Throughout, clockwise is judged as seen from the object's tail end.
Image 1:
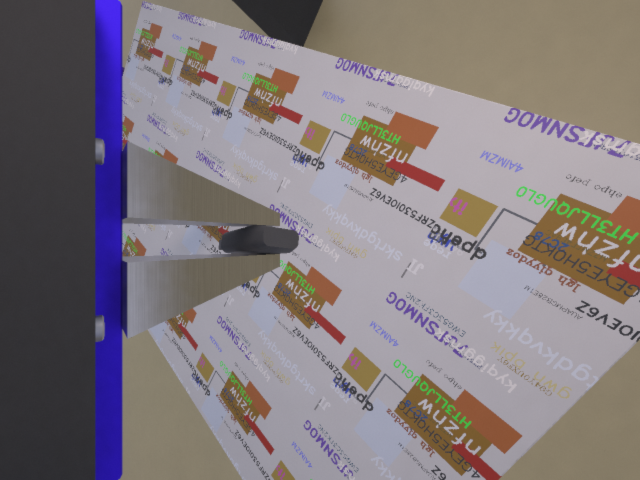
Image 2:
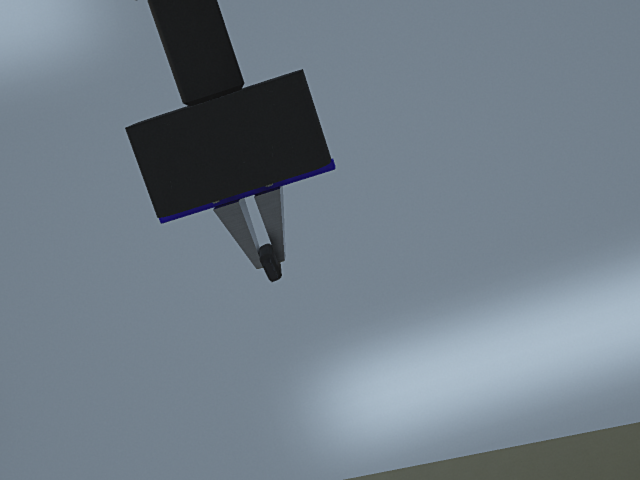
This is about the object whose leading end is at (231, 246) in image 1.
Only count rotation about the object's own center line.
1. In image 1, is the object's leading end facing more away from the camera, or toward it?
Away
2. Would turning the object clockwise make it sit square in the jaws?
No
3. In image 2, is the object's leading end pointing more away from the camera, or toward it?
Toward
